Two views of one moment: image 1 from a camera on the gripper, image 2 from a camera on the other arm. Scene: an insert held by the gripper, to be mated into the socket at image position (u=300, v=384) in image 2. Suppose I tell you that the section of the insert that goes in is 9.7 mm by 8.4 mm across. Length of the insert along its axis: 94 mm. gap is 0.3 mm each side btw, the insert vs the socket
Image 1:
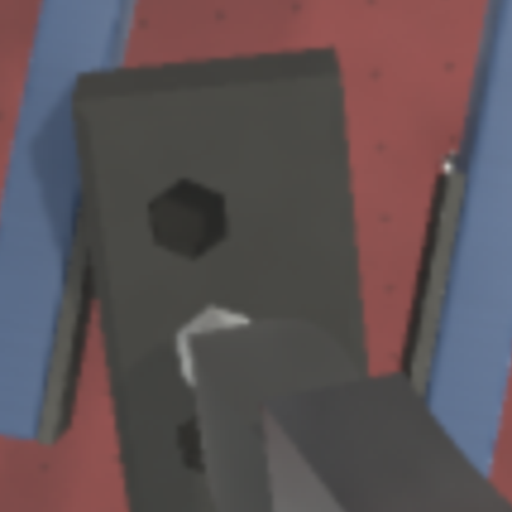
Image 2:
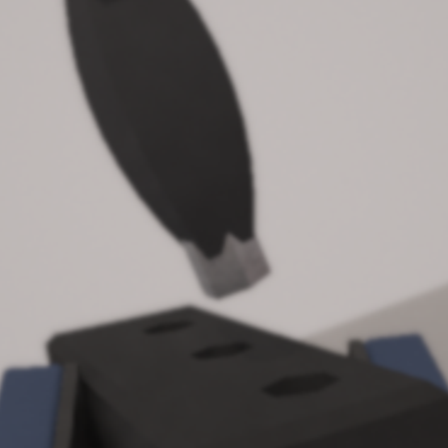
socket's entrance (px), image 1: (188,219)
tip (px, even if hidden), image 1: (214,344)
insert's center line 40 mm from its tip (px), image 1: (316,481)
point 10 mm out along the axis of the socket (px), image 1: (187,247)
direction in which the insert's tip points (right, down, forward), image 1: [-0.37, -0.22, 0.90]
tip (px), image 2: (238,285)
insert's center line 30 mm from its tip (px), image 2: (148,75)
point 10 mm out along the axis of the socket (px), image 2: (287,306)
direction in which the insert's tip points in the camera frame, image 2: [0.39, 0.92, 0.10]
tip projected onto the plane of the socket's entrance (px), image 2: (253,373)
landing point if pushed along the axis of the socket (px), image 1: (214,306)
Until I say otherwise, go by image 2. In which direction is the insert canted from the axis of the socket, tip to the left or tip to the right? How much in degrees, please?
right, 13°
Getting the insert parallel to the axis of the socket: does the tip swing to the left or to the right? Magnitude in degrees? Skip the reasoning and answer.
left, 13°
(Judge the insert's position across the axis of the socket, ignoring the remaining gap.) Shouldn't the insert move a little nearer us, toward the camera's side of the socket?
Yes
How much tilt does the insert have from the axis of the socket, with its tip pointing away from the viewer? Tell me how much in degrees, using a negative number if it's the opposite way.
6
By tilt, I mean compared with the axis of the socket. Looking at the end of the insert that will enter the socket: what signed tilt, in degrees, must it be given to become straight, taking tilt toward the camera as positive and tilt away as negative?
6°
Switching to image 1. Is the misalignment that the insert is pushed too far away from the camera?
Yes
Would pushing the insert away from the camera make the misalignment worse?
Yes
